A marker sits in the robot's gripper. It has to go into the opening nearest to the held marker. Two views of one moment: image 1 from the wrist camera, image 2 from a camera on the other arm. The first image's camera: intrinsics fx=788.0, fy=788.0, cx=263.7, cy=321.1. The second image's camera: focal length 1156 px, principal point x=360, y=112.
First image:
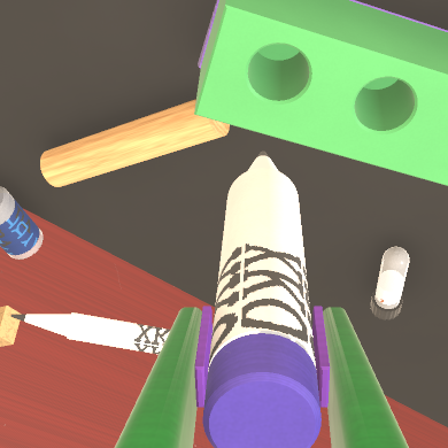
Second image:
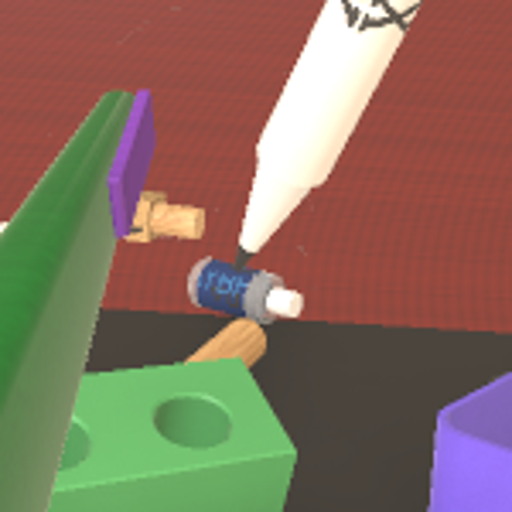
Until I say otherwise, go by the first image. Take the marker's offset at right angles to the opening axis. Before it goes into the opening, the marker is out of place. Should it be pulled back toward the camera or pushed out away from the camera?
Pulled back

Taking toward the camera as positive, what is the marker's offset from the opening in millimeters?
-1 mm

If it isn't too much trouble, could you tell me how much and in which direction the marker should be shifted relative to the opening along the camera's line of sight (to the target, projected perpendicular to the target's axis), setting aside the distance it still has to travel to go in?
1 mm toward the camera

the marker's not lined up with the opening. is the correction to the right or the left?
to the right

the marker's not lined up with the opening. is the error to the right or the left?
to the left

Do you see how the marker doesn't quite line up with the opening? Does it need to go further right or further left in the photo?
It needs to go further right.

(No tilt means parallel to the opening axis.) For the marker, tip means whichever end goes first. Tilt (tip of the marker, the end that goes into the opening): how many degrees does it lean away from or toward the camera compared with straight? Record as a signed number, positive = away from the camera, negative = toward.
16.1°

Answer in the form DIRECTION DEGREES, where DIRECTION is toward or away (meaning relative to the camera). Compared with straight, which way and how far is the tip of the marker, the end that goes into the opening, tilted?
away 16.1
